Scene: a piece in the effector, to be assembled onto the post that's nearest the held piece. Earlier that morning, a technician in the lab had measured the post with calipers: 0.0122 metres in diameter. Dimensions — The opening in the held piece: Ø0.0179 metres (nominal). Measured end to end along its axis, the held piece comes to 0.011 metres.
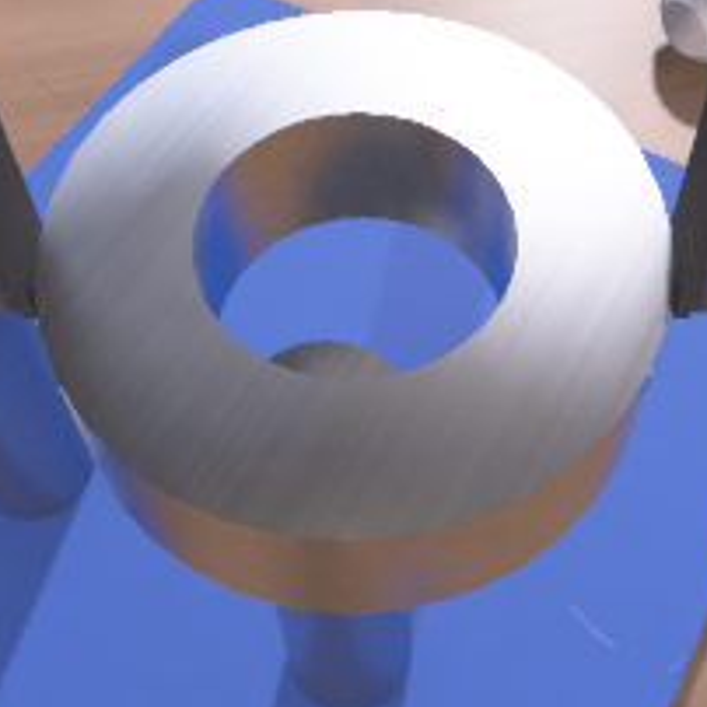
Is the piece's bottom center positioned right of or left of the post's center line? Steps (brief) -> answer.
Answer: Bottom at (360, 334), post at (323, 419)
Gap along the axis ≈ 8.4 mm
Pushed straight on, it lands at (364, 398)
Its miss has a component of 43.2 px right
Scale that way ≈ 14.96 px/mm
Offset = 43.2 / 14.96 = 2.9 mm
Answer: Right
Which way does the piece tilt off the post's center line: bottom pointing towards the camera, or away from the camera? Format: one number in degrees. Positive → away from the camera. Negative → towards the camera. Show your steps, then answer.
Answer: If it were straight, the piece would be seen about 31° from end-on
It's seen about 31° from end-on
Its top leans 31 - 31 = 0°
Answer: 0
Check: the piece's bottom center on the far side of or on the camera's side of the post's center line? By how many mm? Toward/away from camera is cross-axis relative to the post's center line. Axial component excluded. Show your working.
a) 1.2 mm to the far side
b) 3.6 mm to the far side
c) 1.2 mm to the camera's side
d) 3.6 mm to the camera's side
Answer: Bottom at (360, 334), post at (323, 419)
Gap along the axis ≈ 8.4 mm
Pushed straight on, it lands at (364, 398)
Its miss has a component of 16.6 px away from the camera
Scale that way ≈ 13.42 px/mm
Offset = 16.6 / 13.42 = 1.2 mm
Answer: a
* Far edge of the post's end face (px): (317, 340)
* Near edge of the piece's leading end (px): (389, 613)
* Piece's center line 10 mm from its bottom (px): (355, 242)
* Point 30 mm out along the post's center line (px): (288, 128)
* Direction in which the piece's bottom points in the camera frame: [0.00, 0.60, 0.80]
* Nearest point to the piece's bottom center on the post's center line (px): (315, 356)
